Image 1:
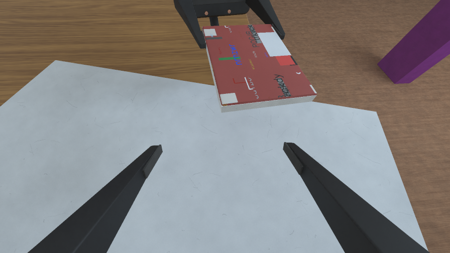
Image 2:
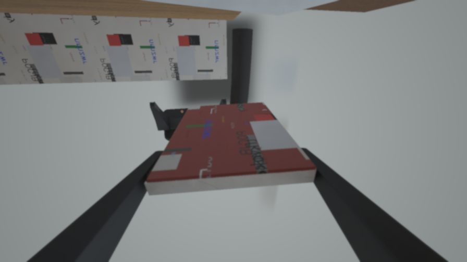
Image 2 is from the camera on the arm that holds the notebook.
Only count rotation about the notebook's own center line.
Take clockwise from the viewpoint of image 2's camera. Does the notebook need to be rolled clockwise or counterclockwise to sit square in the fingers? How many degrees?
clockwise, 2°
